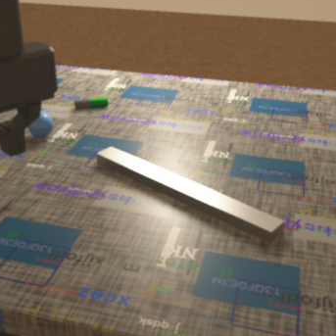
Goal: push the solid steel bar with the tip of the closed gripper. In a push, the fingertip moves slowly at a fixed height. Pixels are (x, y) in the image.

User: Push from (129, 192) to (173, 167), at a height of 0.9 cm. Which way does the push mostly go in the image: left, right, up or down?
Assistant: right

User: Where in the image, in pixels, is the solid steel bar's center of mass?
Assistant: (179, 188)

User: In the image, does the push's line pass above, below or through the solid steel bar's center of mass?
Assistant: Above it

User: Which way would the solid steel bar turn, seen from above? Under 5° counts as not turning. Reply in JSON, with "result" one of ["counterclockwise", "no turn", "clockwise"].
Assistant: {"result": "clockwise"}
